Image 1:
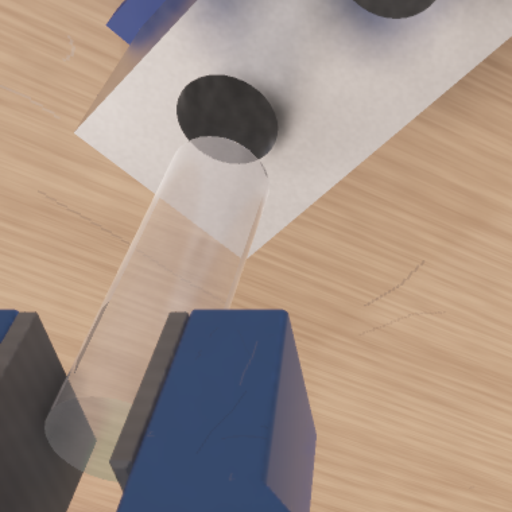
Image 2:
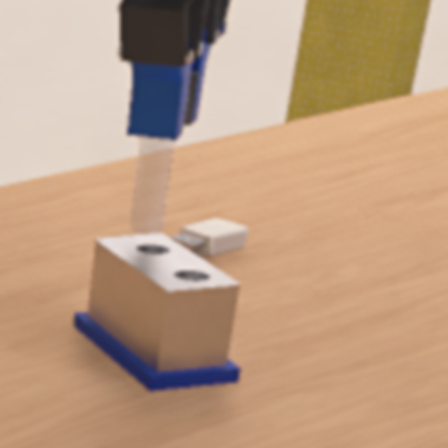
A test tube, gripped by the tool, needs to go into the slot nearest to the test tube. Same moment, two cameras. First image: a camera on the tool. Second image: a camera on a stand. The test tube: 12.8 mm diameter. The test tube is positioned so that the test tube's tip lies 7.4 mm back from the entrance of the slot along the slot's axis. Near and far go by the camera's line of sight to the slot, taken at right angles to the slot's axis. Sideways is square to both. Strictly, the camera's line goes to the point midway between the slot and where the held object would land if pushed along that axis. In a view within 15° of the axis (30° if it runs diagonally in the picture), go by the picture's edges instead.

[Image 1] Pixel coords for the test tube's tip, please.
[222, 174]

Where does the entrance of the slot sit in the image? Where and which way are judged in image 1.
[227, 120]

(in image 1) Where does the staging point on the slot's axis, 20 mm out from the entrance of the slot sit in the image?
[191, 204]

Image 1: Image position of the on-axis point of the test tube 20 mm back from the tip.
[184, 267]

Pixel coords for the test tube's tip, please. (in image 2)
[145, 229]

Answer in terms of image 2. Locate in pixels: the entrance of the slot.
[152, 249]

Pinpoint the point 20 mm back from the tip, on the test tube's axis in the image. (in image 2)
[152, 179]

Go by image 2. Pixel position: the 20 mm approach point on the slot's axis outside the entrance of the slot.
[159, 199]

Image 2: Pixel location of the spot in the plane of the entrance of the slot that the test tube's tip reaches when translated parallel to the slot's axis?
[143, 247]

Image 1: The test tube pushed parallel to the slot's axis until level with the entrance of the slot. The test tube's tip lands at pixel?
[234, 145]
